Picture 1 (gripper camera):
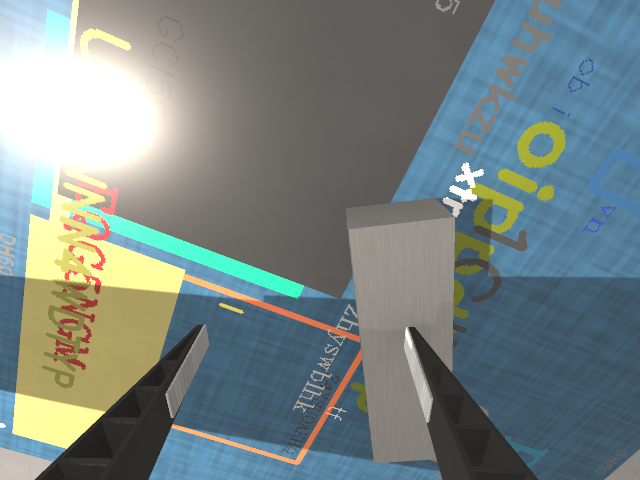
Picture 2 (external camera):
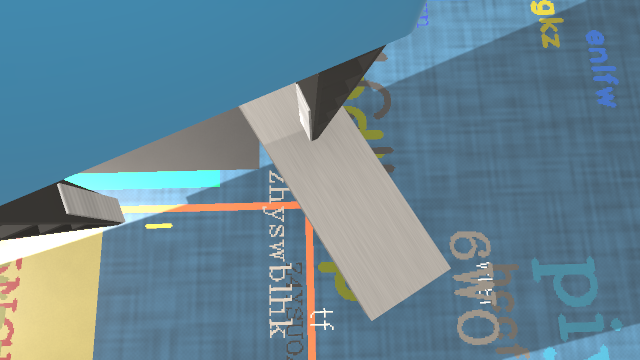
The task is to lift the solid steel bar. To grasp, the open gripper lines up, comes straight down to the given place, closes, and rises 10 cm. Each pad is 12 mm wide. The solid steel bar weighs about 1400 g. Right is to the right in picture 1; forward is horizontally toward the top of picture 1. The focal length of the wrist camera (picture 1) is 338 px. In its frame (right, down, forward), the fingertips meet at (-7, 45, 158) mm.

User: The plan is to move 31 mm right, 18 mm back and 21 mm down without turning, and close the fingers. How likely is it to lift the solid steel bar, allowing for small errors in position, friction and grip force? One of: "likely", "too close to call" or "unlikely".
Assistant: likely

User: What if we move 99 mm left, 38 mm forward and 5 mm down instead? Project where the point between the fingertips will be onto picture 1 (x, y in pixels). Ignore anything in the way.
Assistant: (81, 255)
